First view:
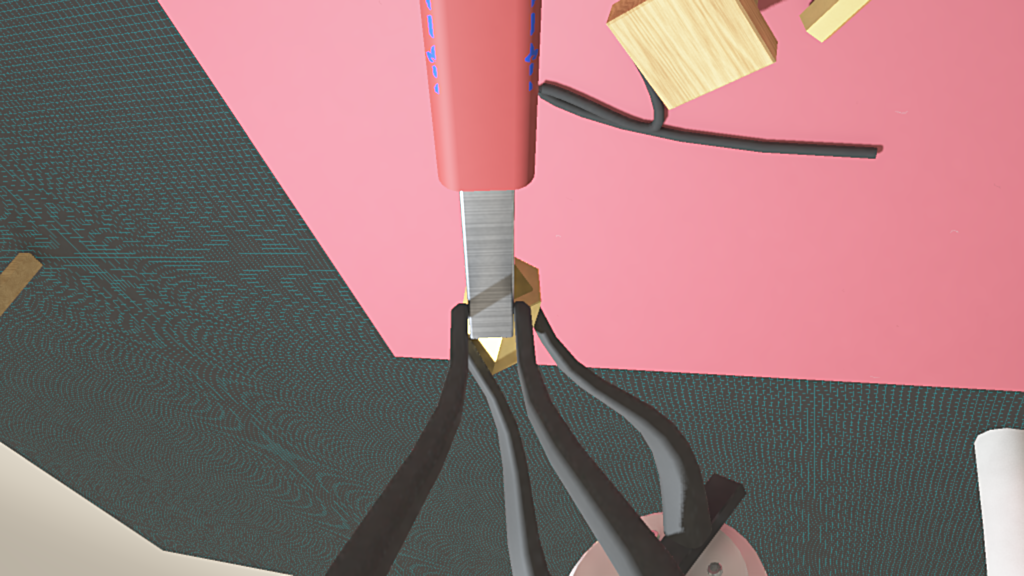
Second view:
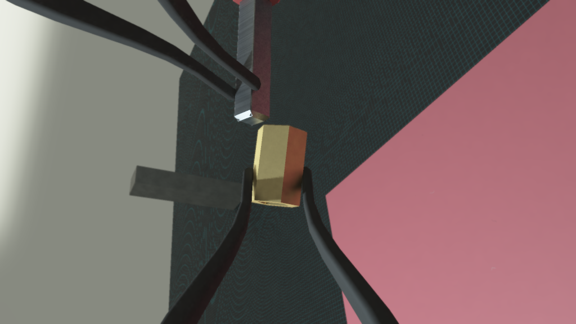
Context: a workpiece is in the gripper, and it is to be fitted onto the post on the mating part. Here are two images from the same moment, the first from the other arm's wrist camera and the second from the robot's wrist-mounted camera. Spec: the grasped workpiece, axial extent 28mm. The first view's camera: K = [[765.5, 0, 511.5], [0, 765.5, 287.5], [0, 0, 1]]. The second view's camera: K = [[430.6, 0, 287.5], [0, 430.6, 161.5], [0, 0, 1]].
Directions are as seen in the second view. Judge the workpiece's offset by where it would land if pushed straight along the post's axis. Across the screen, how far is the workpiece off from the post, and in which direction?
11.4 mm to the right

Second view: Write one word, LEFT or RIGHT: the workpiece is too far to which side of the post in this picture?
RIGHT

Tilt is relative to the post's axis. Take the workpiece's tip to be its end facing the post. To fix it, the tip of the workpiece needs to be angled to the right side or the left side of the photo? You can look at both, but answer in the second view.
It needs to be angled to the left side.

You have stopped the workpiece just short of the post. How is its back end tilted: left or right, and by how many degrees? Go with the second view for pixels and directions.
Left, 5°

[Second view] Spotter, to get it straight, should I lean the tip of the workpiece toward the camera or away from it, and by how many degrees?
Away from the camera, 6°

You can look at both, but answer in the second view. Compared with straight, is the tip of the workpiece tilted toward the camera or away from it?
The tip is tilted 6° toward the camera.

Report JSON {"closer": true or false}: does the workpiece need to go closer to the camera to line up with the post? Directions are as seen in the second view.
{"closer": true}

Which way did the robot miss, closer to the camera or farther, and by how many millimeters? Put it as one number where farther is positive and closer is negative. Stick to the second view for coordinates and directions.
+5.6 mm

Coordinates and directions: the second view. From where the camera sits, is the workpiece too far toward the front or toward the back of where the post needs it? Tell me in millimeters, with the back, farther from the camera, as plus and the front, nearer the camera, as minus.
+5.6 mm
